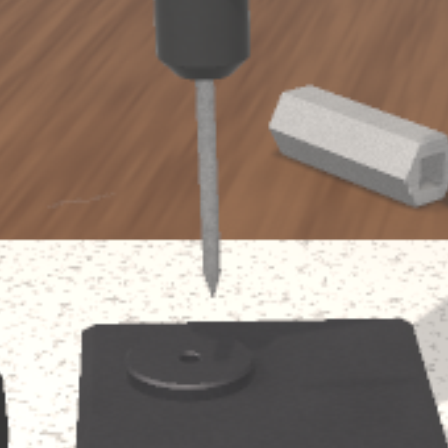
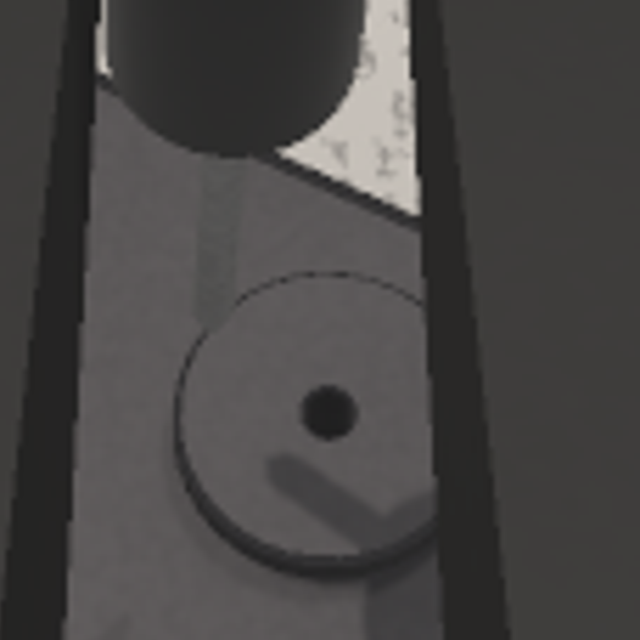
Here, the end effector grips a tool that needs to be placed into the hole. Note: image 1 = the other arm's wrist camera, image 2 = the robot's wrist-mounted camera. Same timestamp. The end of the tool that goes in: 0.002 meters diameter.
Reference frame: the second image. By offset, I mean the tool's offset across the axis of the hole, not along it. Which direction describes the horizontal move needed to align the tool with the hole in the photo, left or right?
Right

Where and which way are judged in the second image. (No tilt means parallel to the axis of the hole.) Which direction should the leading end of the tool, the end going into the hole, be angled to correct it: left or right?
right

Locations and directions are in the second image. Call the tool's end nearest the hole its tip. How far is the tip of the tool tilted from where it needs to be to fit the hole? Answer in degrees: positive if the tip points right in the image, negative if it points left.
-2°

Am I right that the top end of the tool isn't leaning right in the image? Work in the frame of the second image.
No
